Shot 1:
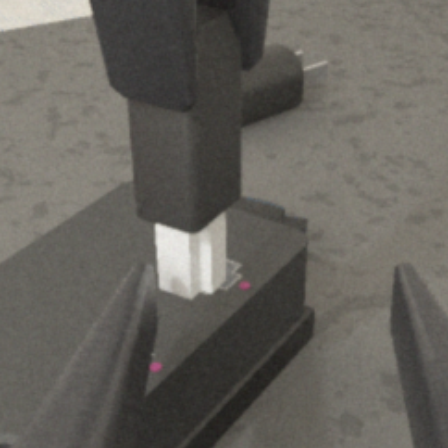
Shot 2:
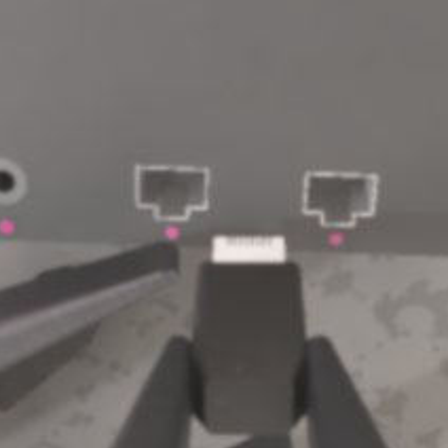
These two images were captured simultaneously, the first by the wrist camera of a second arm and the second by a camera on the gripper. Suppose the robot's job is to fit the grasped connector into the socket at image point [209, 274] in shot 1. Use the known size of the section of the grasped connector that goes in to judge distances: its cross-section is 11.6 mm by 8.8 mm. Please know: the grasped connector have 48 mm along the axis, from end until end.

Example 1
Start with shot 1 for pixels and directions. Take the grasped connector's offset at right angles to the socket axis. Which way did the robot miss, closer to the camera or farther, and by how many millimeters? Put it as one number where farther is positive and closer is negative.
-17.1 mm
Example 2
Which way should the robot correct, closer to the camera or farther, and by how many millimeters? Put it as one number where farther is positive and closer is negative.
+17.1 mm
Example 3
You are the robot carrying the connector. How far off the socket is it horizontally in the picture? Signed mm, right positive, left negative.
-3.2 mm
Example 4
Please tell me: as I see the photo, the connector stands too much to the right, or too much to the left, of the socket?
Too much to the left
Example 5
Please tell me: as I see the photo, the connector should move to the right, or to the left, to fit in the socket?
To the right
